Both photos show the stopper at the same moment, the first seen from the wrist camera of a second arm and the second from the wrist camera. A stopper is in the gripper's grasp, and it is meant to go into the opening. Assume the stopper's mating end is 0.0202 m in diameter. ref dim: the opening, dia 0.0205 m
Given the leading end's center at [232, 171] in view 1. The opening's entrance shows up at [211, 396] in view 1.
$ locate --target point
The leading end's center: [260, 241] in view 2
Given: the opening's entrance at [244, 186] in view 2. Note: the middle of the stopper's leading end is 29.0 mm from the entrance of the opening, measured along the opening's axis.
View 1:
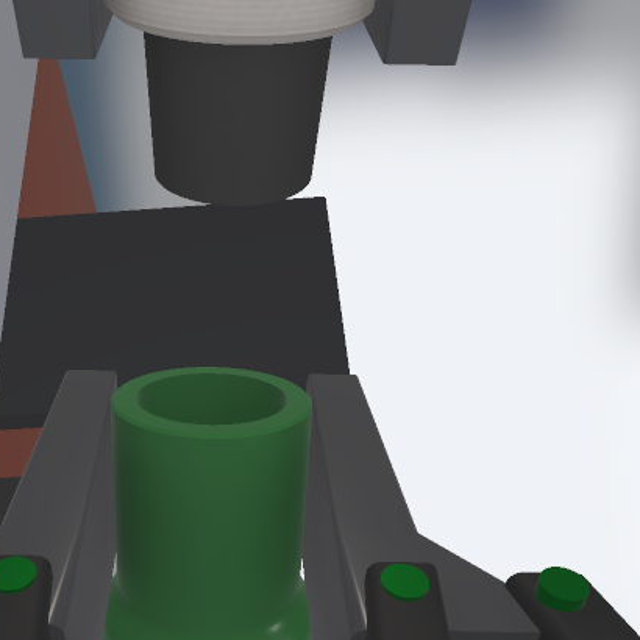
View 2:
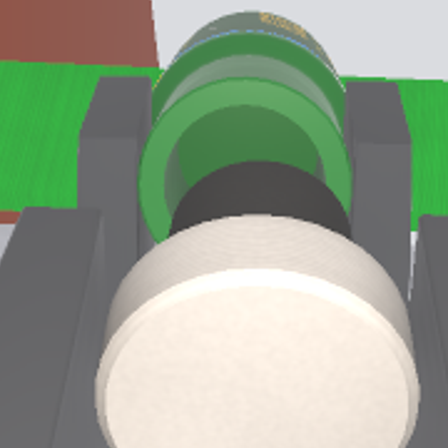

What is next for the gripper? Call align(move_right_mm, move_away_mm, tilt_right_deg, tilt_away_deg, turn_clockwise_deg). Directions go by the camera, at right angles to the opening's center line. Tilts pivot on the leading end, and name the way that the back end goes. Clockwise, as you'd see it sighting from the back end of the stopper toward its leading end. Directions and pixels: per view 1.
align(-2.1, 0.1, 0, 18, 0)
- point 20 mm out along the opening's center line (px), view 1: [214, 247]
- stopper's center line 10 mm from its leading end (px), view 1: [235, 85]
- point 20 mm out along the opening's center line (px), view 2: [241, 221]
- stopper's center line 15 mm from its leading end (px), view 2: [258, 323]
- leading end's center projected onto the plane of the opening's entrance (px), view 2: [261, 187]
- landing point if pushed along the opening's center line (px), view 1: [227, 397]
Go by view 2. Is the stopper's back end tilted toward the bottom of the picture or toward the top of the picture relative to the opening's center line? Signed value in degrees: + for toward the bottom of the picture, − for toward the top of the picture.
+18
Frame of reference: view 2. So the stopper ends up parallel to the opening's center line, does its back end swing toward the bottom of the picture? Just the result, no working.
no
